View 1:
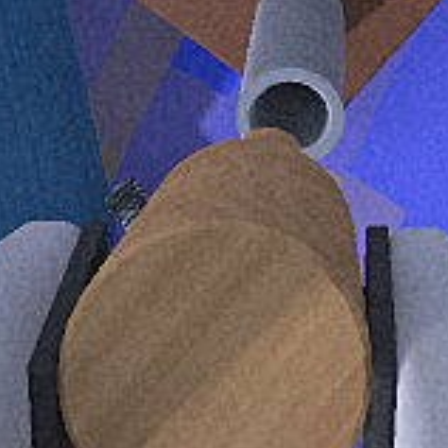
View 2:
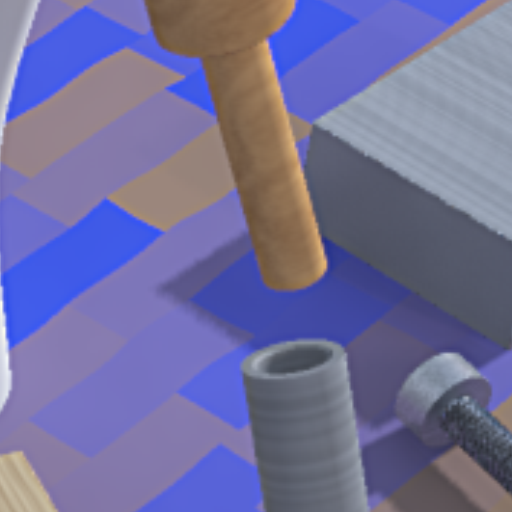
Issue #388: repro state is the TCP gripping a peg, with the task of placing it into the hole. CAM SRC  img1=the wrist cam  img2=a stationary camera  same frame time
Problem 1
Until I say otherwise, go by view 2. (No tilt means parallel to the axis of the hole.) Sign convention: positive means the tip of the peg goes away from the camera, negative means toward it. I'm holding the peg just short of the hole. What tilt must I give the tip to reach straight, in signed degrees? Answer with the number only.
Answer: -17
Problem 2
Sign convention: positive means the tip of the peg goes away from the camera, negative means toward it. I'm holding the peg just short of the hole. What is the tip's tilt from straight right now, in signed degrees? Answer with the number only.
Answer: 17
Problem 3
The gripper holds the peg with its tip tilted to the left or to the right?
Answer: The tip is tilted to the right.
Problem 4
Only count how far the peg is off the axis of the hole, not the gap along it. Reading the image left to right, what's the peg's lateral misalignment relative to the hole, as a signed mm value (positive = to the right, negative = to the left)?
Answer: +2 mm
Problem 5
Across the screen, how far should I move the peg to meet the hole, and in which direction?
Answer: 2 mm to the left
